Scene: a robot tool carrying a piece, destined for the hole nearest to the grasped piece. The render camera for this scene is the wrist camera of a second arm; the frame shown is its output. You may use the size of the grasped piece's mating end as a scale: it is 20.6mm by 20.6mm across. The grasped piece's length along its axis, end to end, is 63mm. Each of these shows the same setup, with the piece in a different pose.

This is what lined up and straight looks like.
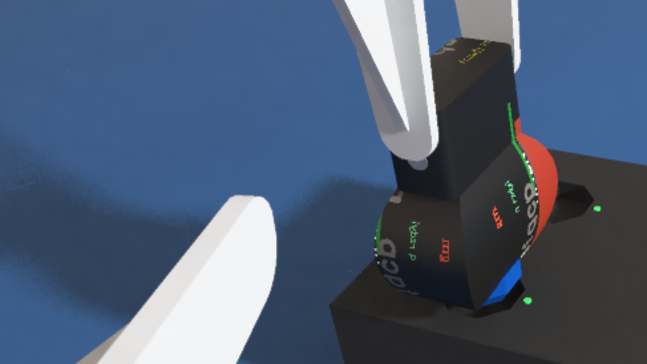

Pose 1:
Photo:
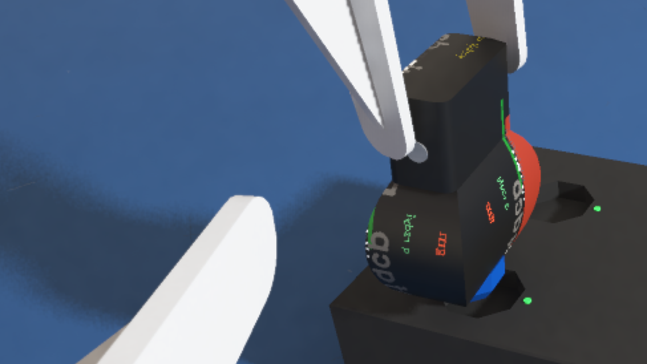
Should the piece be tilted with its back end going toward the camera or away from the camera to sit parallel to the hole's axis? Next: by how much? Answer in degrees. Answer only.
0°
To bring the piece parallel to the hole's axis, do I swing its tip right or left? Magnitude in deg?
right, 4°
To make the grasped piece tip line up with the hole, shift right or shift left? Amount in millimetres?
right, 4.6 mm
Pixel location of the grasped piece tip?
(463, 285)
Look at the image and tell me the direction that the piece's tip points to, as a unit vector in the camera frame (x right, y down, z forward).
[0.01, 0.82, 0.57]

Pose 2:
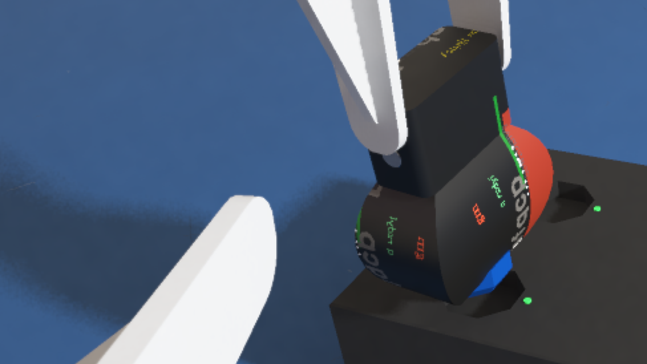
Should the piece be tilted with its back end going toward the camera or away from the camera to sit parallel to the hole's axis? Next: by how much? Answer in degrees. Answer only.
away, 3°
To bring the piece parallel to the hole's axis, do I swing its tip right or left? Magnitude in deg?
left, 2°
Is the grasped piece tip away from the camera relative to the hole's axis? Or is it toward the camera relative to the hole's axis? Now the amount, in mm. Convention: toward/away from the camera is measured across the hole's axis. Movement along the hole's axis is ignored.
toward, 0.4 mm
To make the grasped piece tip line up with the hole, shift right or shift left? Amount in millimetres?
right, 1.8 mm
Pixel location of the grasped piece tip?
(473, 277)
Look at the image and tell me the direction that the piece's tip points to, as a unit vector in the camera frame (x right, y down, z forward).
[0.11, 0.77, 0.63]

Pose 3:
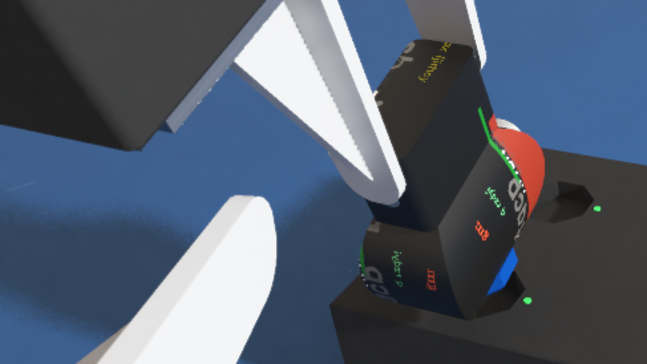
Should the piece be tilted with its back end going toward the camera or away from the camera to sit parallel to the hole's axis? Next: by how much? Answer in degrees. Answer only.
away, 14°
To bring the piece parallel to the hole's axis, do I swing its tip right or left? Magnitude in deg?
left, 8°
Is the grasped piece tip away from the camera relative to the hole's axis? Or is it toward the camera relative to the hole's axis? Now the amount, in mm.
toward, 2.8 mm
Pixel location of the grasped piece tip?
(479, 274)
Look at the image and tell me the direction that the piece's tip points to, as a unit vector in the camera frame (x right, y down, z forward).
[0.18, 0.62, 0.77]

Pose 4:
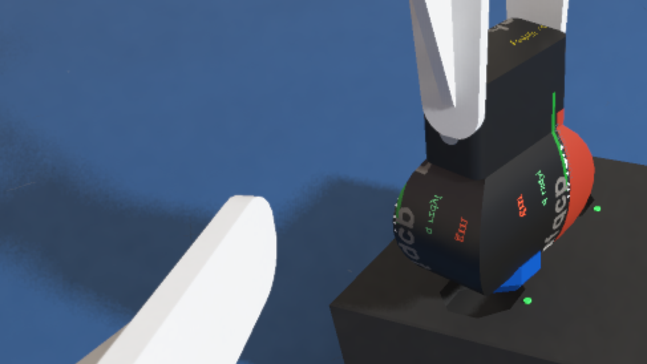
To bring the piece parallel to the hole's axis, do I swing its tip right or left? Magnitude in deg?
right, 6°
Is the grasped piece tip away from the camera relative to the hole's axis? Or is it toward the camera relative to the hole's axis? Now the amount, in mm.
toward, 3.1 mm
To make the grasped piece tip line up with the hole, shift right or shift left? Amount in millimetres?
left, 4.9 mm
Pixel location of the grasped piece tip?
(498, 274)
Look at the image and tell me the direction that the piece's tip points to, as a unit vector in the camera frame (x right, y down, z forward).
[-0.03, 0.81, 0.59]

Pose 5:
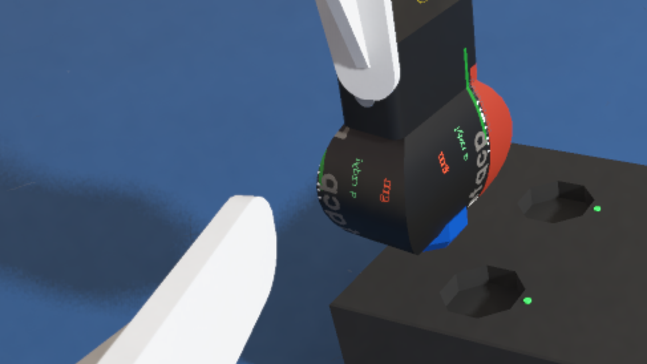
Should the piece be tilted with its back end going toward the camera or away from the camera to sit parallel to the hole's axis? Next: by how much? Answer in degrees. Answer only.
away, 2°
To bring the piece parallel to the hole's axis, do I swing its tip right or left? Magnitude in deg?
right, 4°
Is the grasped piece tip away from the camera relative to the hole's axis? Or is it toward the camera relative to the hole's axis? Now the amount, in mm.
away, 9.5 mm
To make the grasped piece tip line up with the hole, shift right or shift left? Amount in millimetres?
right, 11.9 mm
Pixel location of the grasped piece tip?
(427, 233)
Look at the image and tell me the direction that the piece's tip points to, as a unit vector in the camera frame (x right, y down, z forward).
[0.00, 0.79, 0.61]

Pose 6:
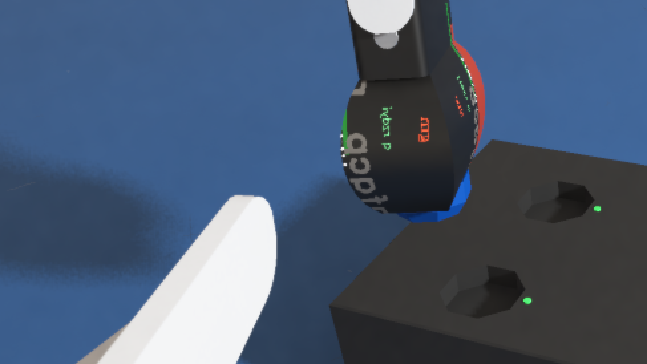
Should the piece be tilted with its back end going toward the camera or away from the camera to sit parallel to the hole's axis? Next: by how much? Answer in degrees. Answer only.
toward, 10°
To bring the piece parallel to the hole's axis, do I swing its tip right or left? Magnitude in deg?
right, 2°
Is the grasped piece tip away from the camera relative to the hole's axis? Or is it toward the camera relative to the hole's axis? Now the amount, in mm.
away, 7.2 mm
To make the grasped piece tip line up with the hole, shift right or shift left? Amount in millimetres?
right, 9.7 mm
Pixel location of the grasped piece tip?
(431, 210)
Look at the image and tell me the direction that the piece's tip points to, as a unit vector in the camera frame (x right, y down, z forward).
[0.08, 0.90, 0.43]

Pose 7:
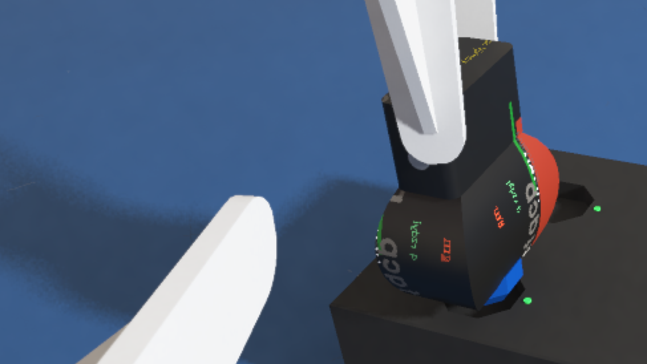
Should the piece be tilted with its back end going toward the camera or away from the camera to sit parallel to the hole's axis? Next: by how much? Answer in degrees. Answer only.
0°
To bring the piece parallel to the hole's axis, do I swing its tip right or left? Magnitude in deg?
0°
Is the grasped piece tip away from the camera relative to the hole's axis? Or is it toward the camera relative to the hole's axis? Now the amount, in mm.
toward, 0.1 mm
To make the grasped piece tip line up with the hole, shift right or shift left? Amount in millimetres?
left, 0.3 mm
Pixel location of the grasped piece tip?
(483, 287)
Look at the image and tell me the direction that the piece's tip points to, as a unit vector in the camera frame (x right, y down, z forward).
[0.08, 0.81, 0.59]
